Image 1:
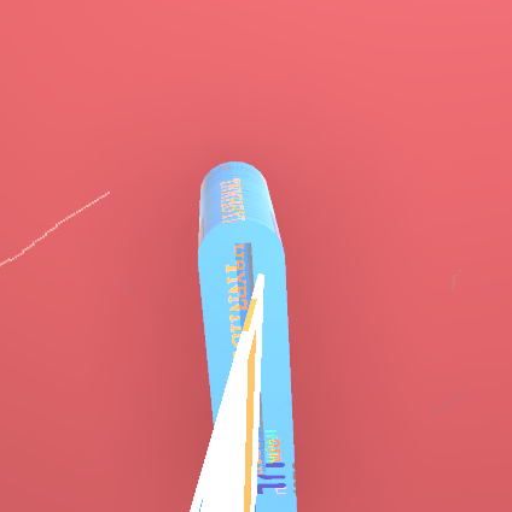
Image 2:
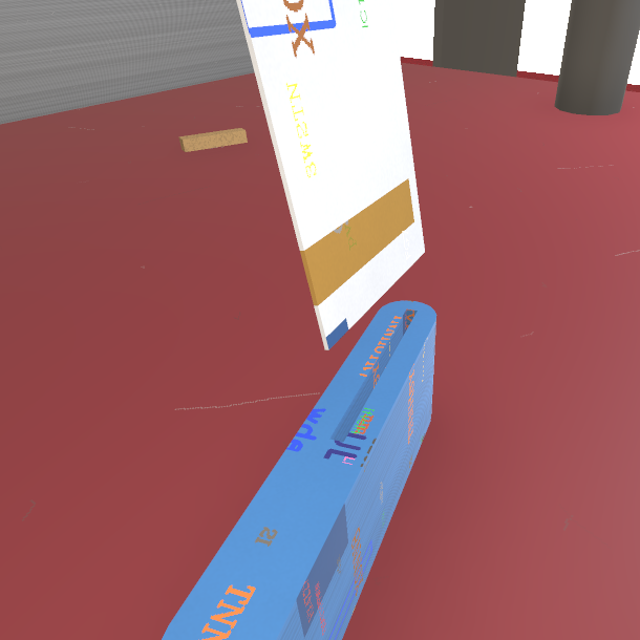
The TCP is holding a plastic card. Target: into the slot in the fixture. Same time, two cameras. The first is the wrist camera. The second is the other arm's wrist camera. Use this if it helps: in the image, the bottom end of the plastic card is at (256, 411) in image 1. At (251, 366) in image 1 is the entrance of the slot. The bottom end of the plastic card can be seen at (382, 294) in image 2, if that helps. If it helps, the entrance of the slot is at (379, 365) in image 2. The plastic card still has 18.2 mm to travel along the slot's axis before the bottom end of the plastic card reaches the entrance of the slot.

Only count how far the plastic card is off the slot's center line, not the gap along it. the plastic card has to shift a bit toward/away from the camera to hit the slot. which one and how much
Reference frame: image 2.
toward, 2.9 mm

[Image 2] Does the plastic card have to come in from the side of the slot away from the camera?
Yes

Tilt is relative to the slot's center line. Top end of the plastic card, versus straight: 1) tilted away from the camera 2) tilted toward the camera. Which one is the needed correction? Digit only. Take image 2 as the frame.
2

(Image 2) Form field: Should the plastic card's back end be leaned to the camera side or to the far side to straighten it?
The back end should be leaned 7° to the camera side.

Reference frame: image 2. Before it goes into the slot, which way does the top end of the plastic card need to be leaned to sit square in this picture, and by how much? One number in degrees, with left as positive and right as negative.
-9°

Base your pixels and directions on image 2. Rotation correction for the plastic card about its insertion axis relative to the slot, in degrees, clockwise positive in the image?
-5

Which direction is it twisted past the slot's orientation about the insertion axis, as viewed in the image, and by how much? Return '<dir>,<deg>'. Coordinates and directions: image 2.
clockwise,5

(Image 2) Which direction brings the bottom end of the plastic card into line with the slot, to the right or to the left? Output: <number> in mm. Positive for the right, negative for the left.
-1.0
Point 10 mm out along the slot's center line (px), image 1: (254, 397)
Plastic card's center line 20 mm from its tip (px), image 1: (241, 490)
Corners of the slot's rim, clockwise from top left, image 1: (234, 243), (251, 242), (266, 474), (251, 474)
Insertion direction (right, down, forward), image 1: [0.10, -0.34, 0.94]
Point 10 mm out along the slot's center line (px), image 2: (379, 331)
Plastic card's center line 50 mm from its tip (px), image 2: (337, 38)
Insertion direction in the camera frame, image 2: [0.00, 0.77, 0.64]
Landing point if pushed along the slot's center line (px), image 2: (384, 358)
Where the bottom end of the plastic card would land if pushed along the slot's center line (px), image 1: (250, 353)
